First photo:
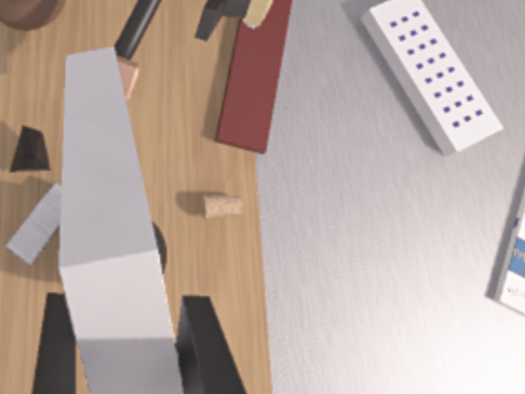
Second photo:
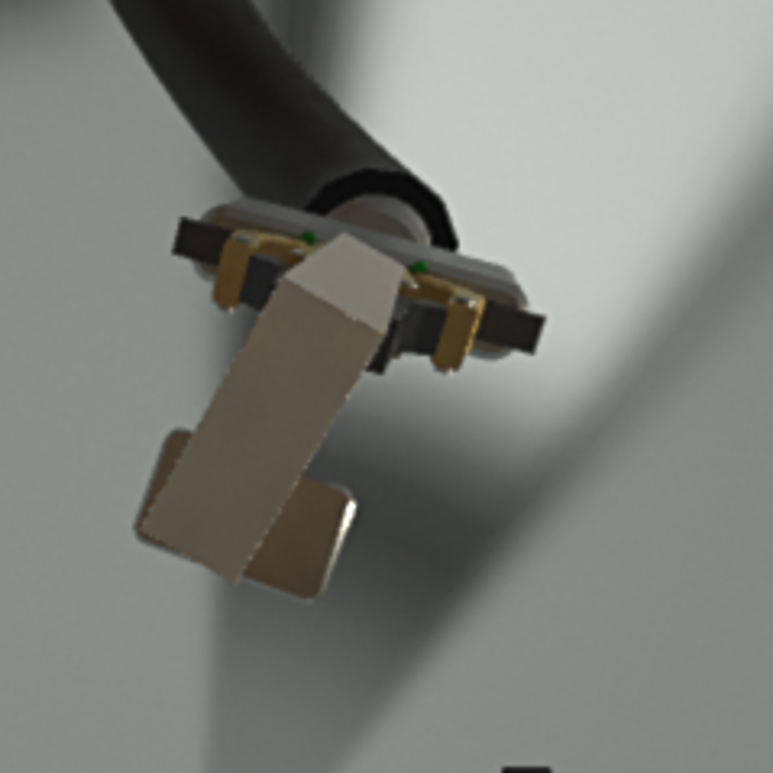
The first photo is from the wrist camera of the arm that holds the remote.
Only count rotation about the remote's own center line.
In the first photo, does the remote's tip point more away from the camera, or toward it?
away
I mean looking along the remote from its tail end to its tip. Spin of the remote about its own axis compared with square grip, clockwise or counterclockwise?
counterclockwise
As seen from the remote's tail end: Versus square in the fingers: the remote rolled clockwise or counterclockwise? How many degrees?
counterclockwise, 14°
